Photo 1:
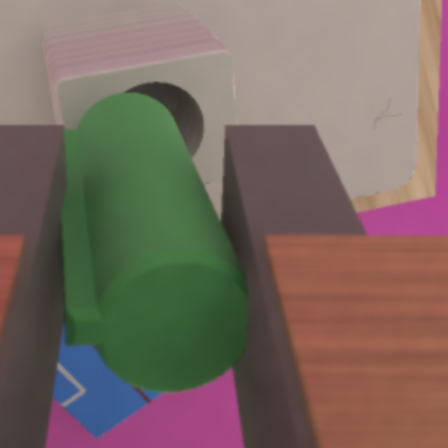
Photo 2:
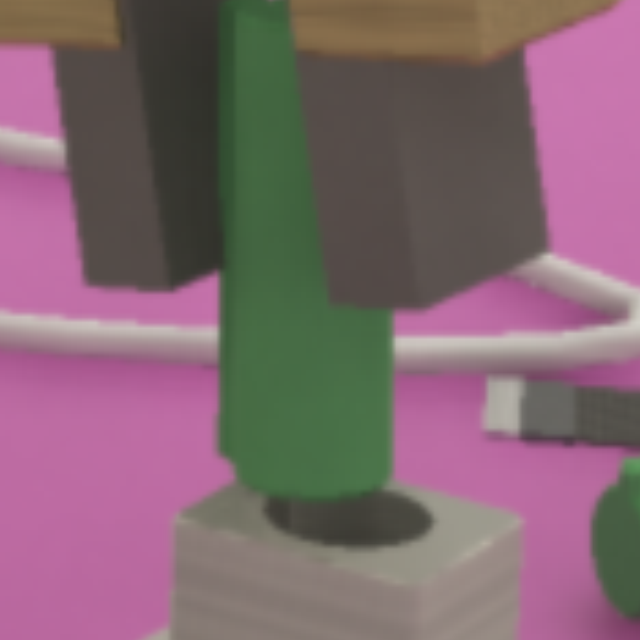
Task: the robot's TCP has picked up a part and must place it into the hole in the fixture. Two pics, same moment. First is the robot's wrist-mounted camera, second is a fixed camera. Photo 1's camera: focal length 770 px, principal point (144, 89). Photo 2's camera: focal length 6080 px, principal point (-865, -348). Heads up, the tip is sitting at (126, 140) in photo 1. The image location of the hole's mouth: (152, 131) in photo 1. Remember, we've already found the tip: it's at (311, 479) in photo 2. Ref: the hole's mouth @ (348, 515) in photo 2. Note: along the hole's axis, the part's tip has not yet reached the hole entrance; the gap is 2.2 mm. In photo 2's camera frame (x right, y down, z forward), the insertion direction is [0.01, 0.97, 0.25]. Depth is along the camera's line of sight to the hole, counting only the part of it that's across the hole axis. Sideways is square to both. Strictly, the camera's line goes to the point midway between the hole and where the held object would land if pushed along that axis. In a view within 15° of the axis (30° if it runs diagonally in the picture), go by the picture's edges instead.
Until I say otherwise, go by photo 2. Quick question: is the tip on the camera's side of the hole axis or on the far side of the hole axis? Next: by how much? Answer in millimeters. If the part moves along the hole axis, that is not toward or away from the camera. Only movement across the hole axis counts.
2.5 mm to the far side
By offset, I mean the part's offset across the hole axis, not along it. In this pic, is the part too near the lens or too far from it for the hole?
Too far
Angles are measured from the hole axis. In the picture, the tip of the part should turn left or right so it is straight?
left
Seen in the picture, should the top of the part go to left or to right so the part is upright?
right
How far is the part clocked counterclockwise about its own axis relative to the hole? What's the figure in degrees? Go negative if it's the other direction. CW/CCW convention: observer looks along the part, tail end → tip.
-10
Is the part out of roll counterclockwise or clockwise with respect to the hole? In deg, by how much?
10° clockwise
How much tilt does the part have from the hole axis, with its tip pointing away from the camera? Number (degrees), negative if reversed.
-5
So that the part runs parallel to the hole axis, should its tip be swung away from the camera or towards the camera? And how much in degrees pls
5° away
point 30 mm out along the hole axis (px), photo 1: (208, 241)
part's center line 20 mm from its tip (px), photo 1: (143, 203)
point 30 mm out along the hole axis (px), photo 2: (362, 206)
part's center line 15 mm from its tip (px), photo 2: (313, 322)
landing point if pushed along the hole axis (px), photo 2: (310, 502)
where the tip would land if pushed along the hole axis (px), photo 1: (123, 133)
